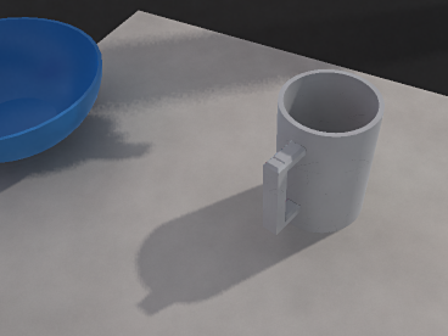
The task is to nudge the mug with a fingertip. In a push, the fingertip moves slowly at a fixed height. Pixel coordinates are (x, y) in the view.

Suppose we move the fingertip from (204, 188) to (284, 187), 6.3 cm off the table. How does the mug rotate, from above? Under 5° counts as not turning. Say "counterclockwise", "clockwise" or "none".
counterclockwise

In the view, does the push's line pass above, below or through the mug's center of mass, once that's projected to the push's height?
Below it

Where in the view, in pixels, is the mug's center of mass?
(318, 164)
